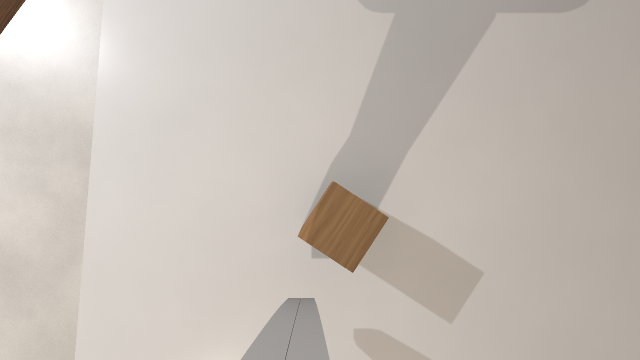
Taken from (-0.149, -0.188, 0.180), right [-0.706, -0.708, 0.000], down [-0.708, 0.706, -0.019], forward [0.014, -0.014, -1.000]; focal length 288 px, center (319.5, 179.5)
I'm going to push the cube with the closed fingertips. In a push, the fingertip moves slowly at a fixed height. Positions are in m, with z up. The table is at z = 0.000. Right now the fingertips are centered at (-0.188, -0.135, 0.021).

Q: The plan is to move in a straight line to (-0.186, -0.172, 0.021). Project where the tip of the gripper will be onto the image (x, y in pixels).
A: (347, 254)

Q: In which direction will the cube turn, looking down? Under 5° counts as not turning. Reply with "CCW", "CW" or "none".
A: CCW

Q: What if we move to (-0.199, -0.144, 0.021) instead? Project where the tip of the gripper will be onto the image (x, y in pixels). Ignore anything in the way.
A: (327, 307)

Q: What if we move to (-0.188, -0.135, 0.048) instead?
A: (297, 328)
